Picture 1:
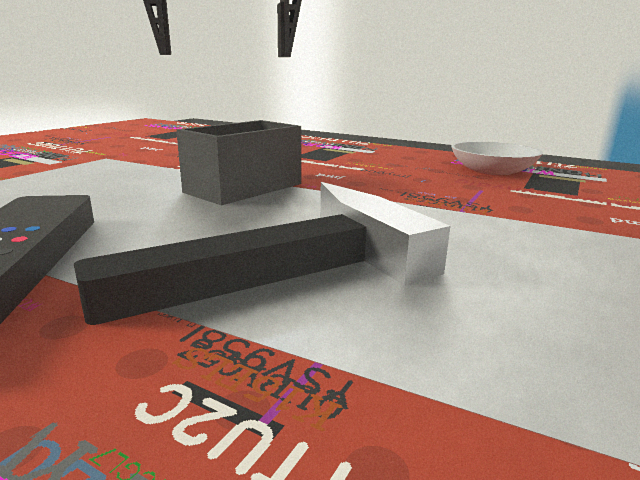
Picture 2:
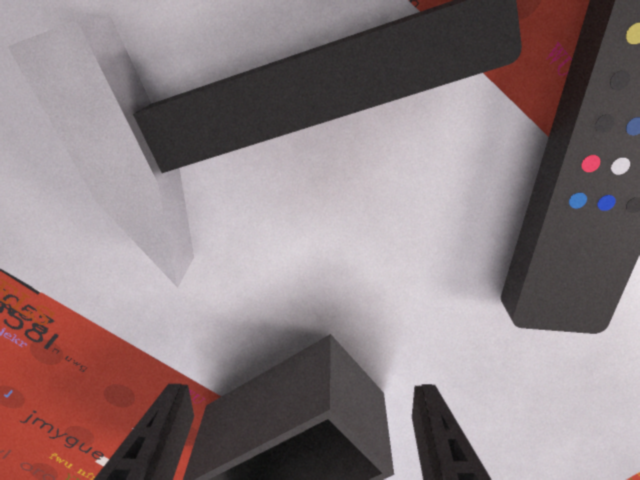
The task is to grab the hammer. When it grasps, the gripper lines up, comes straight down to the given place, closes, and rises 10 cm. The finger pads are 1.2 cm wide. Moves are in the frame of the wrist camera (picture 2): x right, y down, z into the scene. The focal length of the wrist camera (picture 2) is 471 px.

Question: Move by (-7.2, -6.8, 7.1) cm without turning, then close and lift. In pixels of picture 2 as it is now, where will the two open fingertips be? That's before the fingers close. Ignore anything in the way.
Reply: (69, 184) and (210, 182)

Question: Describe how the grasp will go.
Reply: It's held firmly, and lifts cleanly.
